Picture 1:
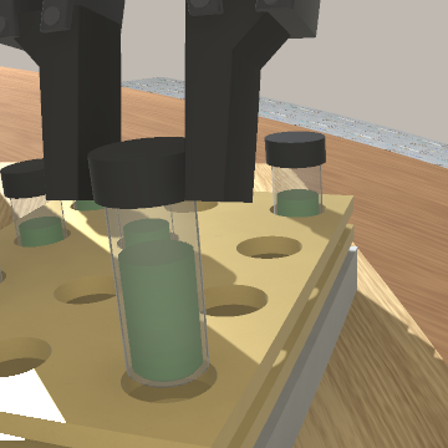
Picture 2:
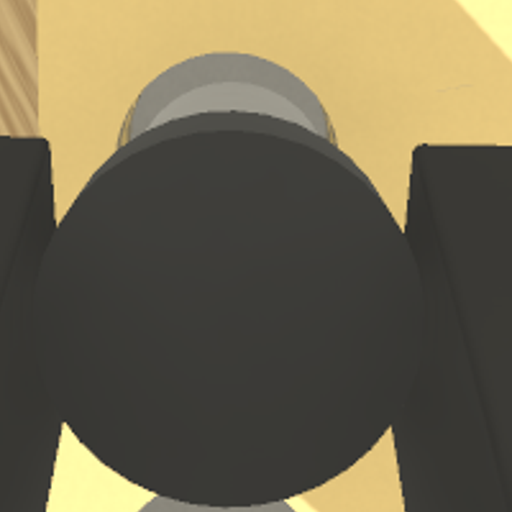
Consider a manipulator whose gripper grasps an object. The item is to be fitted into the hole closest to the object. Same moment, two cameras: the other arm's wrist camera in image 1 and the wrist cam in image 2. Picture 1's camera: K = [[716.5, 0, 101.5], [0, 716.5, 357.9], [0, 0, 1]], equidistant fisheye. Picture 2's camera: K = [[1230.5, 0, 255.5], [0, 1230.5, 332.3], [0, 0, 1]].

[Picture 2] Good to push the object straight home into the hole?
Yes. It's lined up and straight, so slide it straight in.
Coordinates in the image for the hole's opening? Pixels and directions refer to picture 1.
[168, 377]
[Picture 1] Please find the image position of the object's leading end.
[168, 368]
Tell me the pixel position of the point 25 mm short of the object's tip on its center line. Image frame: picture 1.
[158, 278]
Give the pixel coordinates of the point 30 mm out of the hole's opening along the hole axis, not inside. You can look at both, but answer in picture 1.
[157, 268]
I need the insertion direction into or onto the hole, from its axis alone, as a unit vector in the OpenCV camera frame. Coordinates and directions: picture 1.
[0.13, 0.88, 0.46]
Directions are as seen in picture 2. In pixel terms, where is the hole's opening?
[227, 167]
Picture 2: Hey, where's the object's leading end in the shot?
[231, 180]
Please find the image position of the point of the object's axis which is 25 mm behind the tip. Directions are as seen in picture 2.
[230, 226]
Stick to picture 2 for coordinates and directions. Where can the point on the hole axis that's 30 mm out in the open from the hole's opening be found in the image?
[224, 220]
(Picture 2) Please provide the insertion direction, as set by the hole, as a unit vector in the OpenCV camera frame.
[-0.01, -0.29, 0.96]
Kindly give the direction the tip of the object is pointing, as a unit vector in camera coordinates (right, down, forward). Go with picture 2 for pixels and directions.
[-0.02, -0.29, 0.96]
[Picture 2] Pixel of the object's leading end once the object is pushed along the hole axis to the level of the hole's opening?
[231, 177]
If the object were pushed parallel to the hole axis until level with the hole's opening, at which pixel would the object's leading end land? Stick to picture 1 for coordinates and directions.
[168, 375]
